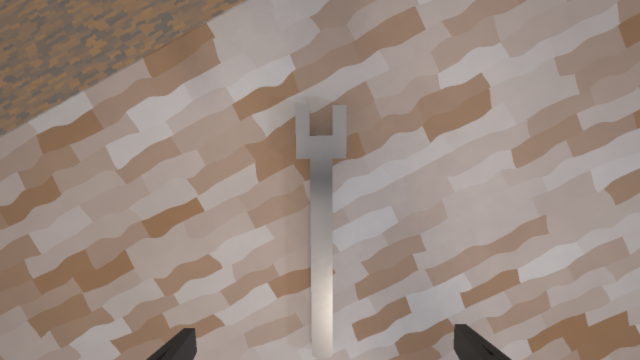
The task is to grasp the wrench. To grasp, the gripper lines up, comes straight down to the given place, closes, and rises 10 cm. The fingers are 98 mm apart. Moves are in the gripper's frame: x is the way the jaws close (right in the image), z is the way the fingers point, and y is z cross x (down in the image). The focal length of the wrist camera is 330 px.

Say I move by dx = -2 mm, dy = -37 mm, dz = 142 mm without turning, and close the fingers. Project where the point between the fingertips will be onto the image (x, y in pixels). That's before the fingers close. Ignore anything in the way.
[319, 181]

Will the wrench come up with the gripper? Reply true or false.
true

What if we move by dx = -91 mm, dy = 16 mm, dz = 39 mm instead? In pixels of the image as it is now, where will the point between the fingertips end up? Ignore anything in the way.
[144, 321]

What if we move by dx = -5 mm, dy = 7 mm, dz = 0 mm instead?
[313, 354]

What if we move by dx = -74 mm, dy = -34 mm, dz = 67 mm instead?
[191, 211]

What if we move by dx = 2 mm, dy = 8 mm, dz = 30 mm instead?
[329, 313]

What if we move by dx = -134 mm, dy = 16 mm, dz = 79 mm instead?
[110, 285]

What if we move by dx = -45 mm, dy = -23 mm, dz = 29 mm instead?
[225, 253]

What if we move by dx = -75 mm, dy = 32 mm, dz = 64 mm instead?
[197, 320]
